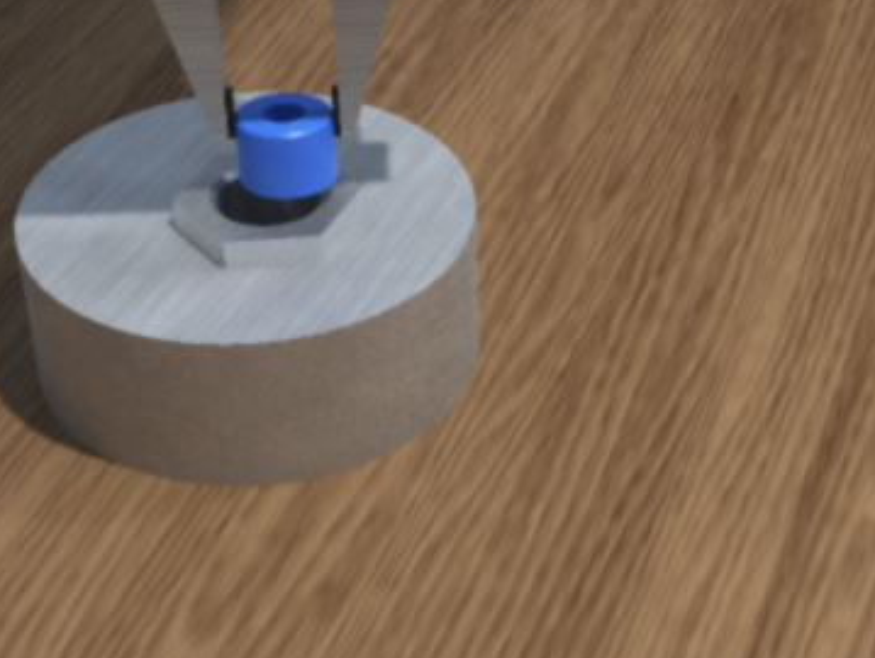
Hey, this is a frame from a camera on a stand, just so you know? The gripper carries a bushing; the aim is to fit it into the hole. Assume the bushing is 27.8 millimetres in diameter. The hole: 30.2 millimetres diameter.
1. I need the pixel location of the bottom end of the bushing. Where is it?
x=289, y=175
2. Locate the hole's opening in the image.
x=267, y=193
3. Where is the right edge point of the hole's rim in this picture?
x=320, y=190
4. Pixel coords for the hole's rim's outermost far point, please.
x=265, y=166
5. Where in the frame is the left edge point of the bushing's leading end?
x=240, y=178
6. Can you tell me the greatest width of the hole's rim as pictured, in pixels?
105
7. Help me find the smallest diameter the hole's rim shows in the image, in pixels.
56
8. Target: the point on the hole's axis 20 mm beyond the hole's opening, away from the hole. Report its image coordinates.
x=262, y=134
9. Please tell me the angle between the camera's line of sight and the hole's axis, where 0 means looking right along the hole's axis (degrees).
57
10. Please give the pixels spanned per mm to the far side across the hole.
1.9
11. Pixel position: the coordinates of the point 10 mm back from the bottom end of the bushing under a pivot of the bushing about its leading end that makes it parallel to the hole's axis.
x=286, y=145
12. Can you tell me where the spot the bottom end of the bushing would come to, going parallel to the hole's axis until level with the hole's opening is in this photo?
x=290, y=193
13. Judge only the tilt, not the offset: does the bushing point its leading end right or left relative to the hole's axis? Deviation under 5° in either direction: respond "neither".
neither
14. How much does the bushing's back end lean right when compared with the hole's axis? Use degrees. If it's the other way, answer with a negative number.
0
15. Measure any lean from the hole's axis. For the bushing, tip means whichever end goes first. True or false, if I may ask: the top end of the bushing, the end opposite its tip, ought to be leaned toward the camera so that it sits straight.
True
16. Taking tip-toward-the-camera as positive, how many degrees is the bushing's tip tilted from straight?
5 degrees
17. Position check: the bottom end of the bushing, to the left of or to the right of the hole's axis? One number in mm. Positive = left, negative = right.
-6
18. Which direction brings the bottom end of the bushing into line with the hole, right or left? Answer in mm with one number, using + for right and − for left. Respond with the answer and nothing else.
-6
